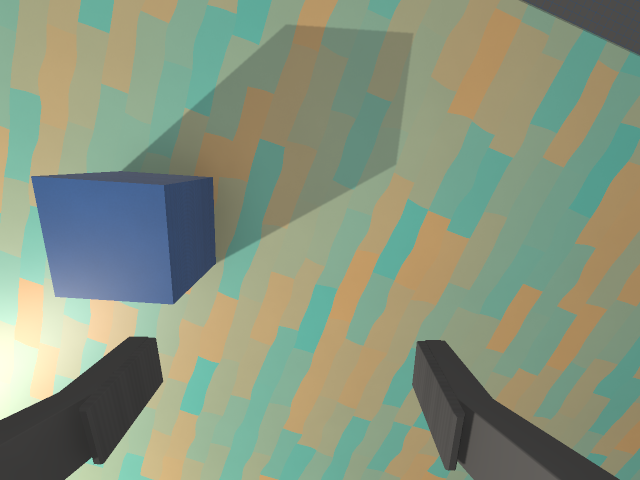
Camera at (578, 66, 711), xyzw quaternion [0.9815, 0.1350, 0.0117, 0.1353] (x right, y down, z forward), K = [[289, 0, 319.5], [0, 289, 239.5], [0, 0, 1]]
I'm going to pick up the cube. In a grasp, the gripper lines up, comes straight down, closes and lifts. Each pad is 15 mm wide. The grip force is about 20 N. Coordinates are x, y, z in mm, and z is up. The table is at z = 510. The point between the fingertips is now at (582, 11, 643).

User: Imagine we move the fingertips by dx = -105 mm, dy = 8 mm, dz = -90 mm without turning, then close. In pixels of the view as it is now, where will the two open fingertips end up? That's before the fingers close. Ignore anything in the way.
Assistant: (62, 194) and (190, 195)

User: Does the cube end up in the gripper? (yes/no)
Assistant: yes
